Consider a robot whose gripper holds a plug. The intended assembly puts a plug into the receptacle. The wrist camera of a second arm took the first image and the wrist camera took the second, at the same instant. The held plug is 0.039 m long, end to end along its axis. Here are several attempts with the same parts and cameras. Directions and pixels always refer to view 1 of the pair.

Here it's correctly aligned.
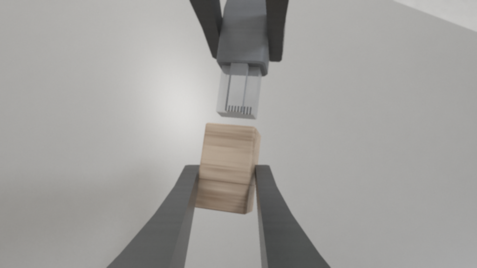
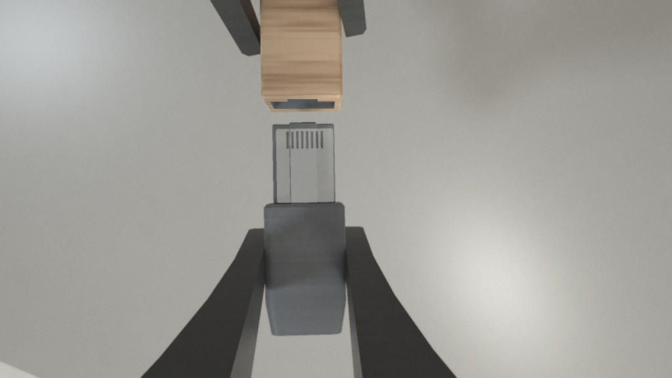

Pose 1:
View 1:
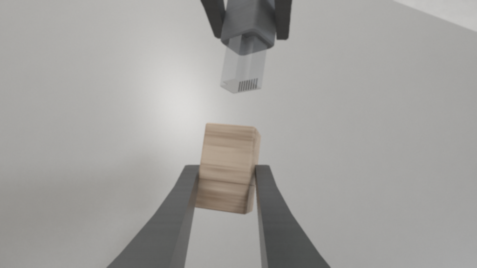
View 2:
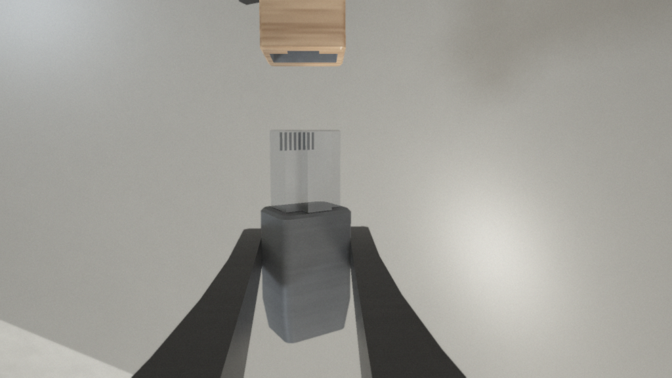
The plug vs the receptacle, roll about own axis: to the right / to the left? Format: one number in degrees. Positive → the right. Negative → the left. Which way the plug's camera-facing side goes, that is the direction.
-30.3
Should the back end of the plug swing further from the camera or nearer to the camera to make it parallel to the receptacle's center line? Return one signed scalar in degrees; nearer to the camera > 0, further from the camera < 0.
4.0
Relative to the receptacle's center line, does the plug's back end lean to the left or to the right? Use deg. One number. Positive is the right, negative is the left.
1.3
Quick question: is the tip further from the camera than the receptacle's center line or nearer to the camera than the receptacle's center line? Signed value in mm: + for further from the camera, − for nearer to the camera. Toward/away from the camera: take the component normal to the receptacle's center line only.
0
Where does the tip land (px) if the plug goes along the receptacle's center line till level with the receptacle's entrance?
(234, 129)
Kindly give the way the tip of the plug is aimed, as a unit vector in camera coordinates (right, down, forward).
[-0.14, 0.96, -0.23]

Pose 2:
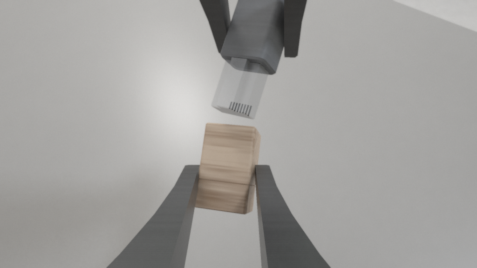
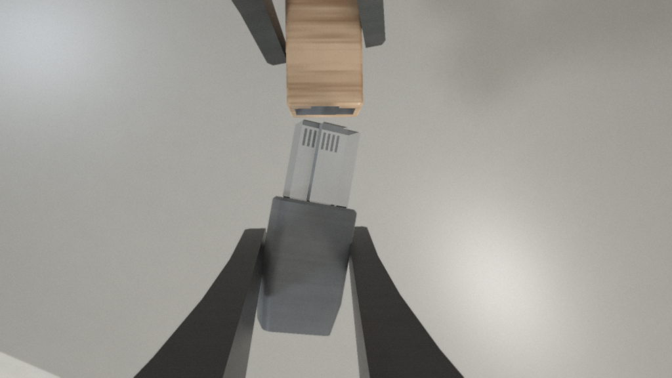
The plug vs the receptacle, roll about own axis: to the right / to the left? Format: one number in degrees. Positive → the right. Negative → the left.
-16.0
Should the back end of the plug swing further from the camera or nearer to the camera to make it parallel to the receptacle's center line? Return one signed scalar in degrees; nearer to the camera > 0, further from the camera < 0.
-4.1
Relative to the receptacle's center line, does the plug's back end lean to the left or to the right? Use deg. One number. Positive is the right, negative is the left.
10.3
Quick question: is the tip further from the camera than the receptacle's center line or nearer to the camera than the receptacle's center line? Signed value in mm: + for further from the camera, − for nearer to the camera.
-4
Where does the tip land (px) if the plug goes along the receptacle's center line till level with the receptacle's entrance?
(230, 126)
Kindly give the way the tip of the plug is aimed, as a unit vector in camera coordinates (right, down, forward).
[-0.30, 0.95, -0.09]

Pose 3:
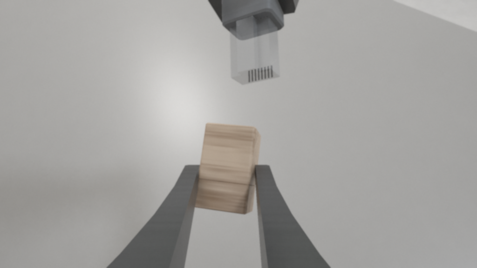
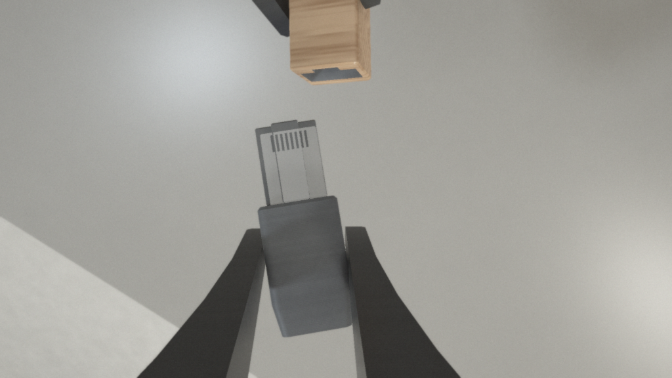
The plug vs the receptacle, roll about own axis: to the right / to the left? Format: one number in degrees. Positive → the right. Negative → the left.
-18.2
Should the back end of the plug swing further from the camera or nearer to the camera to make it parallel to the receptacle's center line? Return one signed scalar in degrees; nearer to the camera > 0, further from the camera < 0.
1.6
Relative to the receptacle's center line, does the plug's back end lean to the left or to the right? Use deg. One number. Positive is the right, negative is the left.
-8.5
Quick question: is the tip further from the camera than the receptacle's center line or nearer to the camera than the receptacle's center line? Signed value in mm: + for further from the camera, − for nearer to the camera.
-12
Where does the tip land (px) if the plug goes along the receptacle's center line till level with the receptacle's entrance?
(250, 122)
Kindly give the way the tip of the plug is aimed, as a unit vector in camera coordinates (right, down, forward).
[0.03, 0.98, -0.19]

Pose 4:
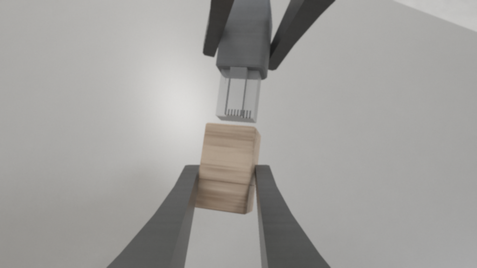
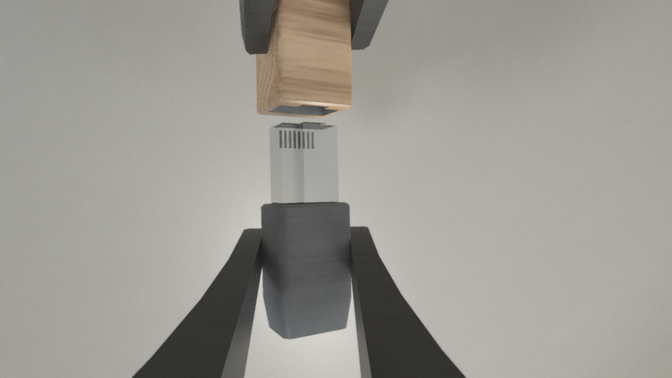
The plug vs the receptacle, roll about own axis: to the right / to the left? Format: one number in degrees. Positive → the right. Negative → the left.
0.0
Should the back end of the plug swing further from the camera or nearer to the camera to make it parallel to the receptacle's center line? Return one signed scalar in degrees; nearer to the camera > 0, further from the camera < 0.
0.1
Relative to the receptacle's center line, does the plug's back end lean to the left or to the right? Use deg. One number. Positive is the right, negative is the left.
-0.3
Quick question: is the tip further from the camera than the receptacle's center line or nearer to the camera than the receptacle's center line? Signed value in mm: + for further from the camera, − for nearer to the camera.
0
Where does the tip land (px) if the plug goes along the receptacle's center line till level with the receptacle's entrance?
(235, 129)
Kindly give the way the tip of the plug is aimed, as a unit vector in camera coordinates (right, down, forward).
[-0.12, 0.98, -0.16]

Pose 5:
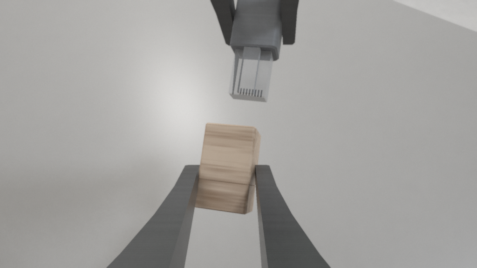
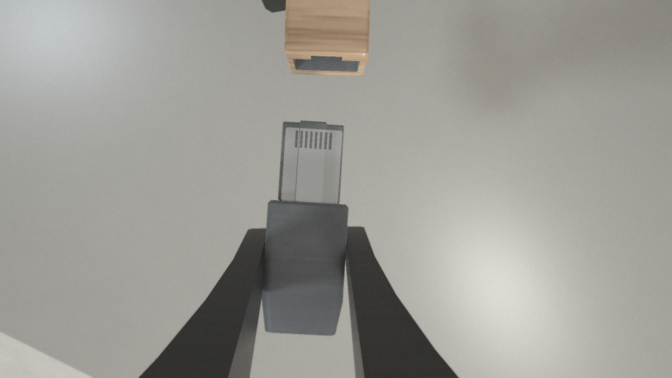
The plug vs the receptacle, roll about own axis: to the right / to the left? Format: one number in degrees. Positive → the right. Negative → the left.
-0.8
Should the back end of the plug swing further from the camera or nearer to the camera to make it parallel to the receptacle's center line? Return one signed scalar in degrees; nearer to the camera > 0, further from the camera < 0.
-2.1
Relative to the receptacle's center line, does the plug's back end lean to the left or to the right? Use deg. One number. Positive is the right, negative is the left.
1.6
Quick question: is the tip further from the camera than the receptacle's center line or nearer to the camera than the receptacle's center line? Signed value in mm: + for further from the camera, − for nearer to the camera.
3
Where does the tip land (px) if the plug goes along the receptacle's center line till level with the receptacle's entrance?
(243, 131)
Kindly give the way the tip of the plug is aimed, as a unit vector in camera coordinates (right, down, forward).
[-0.15, 0.98, -0.12]
